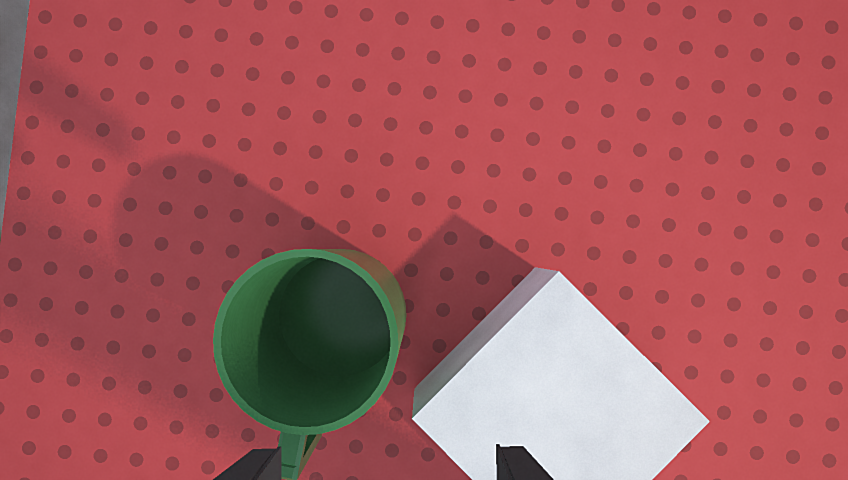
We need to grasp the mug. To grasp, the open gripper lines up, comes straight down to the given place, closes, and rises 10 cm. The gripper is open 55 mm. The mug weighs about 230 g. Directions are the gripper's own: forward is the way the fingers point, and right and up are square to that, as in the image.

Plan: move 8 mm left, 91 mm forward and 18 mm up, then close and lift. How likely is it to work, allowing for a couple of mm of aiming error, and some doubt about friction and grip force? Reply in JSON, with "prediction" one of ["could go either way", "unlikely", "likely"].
{"prediction": "could go either way"}
